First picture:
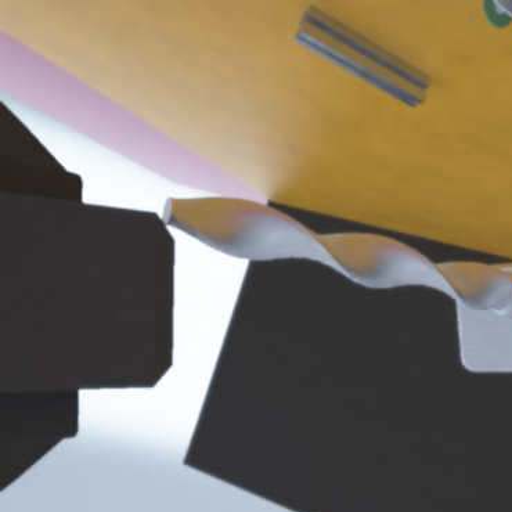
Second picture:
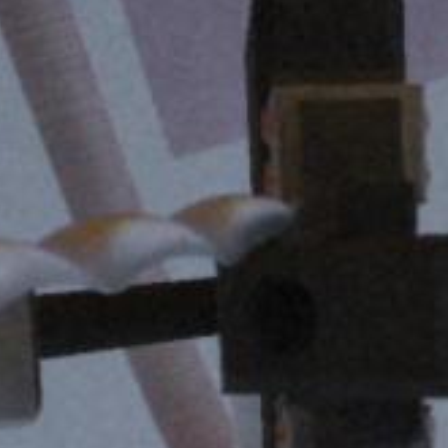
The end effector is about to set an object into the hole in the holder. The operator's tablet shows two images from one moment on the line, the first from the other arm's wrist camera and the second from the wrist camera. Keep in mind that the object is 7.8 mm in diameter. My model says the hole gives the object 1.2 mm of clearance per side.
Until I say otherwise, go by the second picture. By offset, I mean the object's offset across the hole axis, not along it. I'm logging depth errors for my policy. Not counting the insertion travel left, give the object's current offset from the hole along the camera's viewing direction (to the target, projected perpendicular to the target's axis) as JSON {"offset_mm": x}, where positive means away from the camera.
{"offset_mm": 1}

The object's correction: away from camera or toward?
Toward the camera.

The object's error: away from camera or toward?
Away from the camera.

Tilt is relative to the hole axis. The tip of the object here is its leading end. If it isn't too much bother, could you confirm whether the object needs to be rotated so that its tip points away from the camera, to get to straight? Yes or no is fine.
Yes

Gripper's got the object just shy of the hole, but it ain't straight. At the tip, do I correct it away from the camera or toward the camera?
Away

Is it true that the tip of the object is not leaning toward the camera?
No

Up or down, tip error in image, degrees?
Up 7°

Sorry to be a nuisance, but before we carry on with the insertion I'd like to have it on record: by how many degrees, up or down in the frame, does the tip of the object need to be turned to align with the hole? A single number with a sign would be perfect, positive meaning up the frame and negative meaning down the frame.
-7°

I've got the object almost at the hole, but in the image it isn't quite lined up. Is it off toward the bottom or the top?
top
